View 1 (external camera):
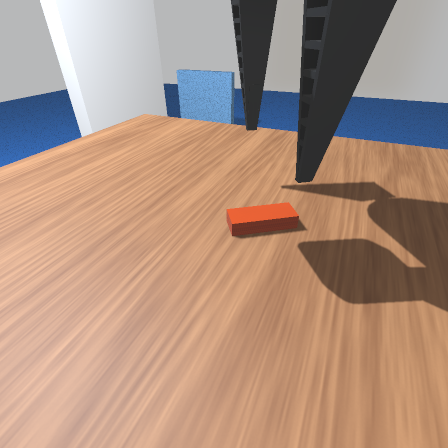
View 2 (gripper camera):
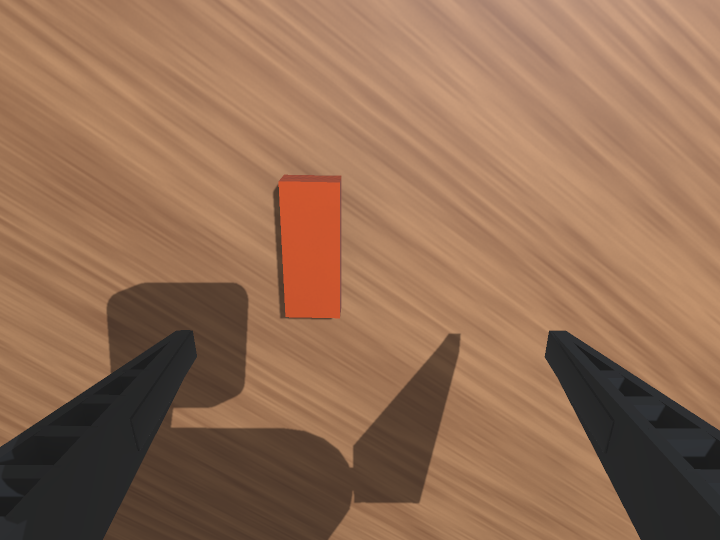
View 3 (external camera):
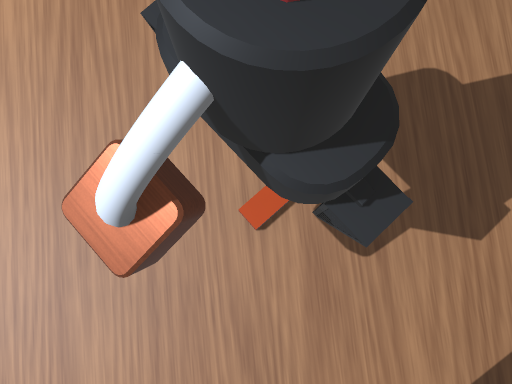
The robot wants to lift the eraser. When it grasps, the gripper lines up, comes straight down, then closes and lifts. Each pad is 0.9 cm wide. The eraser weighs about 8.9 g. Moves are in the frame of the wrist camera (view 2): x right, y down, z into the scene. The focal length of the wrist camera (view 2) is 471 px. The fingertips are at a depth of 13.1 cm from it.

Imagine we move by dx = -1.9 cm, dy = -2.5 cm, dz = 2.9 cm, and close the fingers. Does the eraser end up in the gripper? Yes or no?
No
